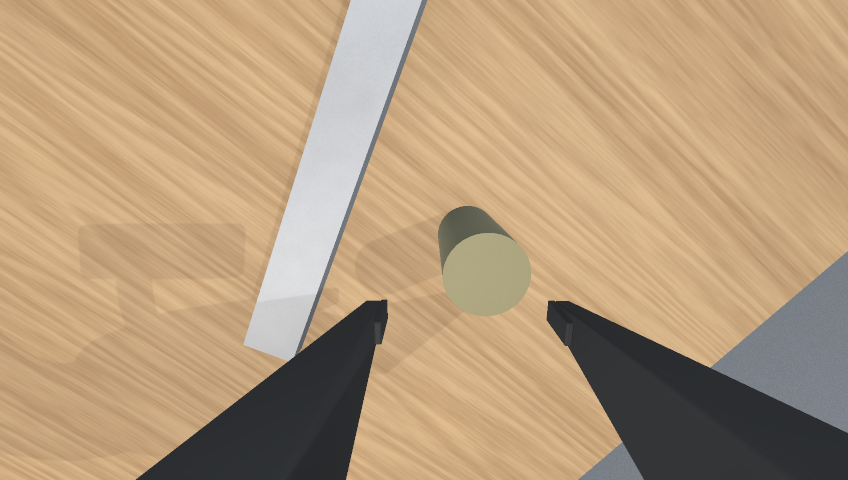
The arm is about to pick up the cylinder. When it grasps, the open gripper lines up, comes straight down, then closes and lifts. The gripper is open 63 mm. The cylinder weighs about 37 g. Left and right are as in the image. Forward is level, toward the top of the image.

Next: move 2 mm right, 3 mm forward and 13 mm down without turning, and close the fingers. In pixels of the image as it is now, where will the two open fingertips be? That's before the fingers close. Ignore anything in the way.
[395, 289] and [541, 290]

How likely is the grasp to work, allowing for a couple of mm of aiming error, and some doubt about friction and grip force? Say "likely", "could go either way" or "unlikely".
unlikely
